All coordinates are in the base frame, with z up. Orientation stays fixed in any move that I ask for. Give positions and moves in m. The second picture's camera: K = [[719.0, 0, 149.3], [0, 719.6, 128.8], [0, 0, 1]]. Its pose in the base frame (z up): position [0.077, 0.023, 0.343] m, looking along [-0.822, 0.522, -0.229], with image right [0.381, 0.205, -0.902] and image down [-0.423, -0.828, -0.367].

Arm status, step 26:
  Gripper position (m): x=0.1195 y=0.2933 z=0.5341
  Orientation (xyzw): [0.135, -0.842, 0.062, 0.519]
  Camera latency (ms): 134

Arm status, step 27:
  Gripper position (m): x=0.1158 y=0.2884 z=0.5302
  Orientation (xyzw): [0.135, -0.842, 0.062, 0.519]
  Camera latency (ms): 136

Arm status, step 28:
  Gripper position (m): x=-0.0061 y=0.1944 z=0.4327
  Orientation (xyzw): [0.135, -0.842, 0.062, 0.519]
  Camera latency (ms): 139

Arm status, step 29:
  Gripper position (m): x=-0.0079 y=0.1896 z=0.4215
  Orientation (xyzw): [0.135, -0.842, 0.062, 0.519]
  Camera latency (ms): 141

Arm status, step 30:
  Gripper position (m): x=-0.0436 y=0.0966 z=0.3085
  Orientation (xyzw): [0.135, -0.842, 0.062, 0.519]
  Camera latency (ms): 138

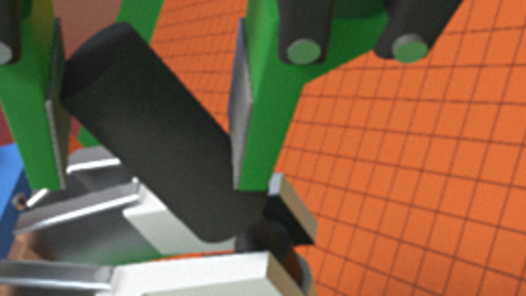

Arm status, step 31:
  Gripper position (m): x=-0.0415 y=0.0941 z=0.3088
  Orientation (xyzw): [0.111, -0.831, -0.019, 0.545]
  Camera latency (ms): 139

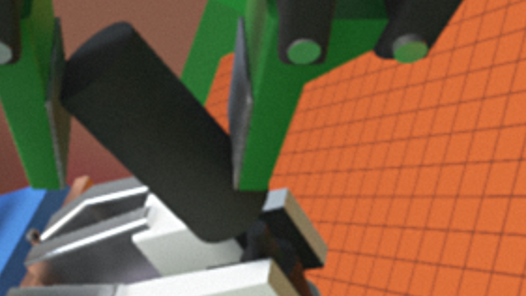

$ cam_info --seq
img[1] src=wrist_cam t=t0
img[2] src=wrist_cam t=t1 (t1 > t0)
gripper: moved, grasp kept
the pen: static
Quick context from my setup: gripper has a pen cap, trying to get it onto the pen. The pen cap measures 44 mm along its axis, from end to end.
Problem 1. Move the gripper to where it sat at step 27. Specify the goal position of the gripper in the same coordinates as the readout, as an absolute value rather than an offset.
x=0.1158 y=0.2884 z=0.5302
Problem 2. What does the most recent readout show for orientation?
[0.111, -0.831, -0.019, 0.545]
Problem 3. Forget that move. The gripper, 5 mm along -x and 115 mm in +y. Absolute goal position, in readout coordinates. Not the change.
x=-0.0465 y=0.2091 z=0.3088
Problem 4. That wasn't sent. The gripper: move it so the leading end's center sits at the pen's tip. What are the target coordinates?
x=-0.0498 y=0.0960 z=0.2982
